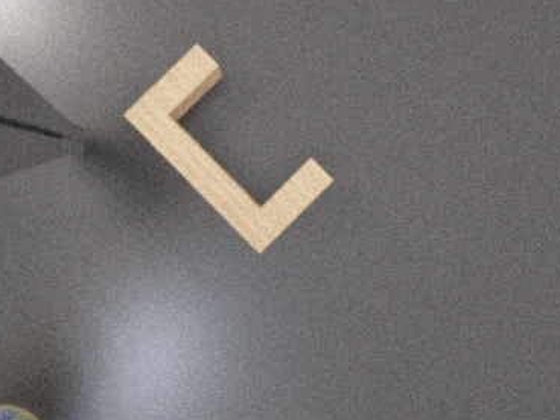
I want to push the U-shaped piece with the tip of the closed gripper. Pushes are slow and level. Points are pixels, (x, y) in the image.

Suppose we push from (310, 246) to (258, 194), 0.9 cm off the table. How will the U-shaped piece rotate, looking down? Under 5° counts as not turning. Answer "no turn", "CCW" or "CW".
no turn
